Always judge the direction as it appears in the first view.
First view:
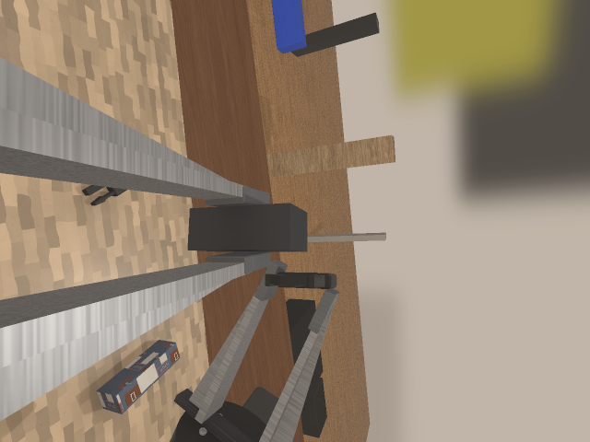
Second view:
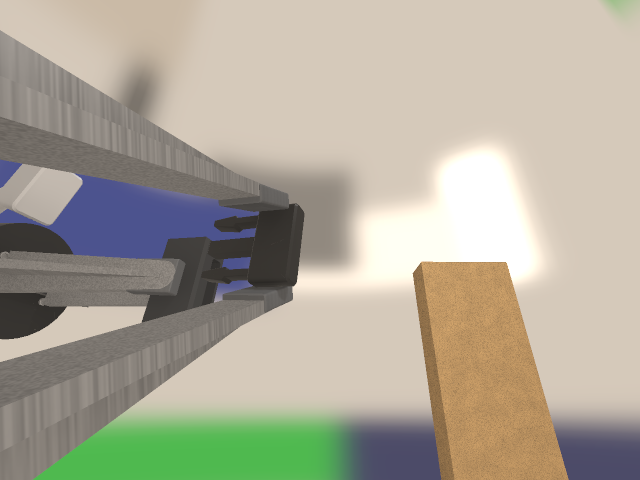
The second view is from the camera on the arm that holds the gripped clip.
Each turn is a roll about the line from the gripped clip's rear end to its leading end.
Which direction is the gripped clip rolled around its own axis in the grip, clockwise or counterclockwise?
counterclockwise
